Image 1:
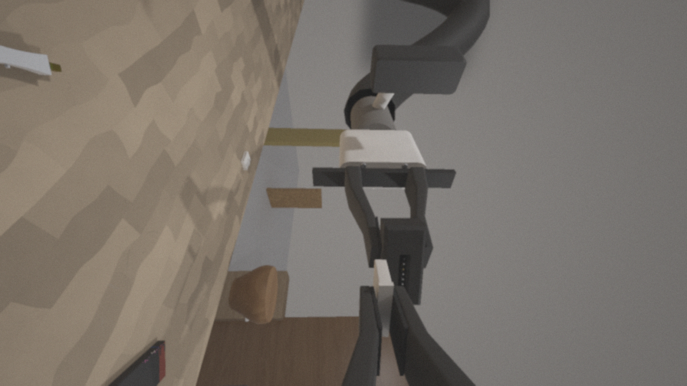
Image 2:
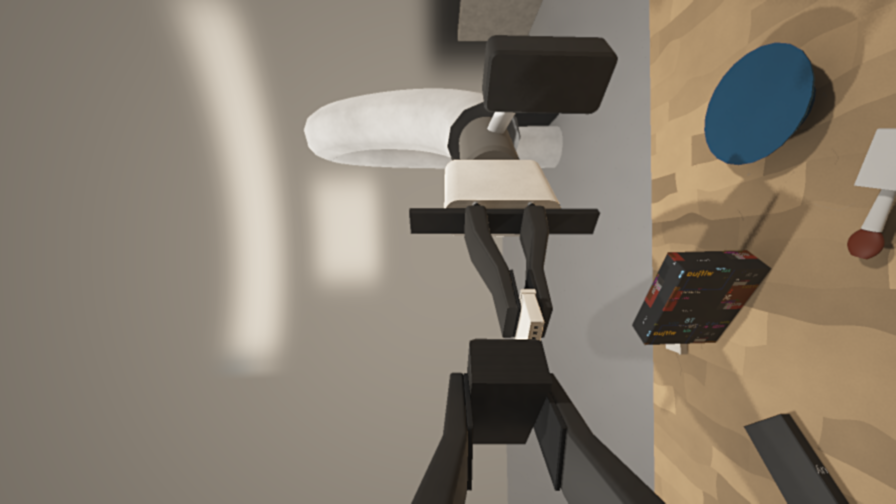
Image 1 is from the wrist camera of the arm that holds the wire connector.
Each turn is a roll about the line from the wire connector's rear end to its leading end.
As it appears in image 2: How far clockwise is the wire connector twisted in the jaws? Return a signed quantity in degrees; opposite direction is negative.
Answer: 0.1
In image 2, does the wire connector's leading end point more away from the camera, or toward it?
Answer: toward
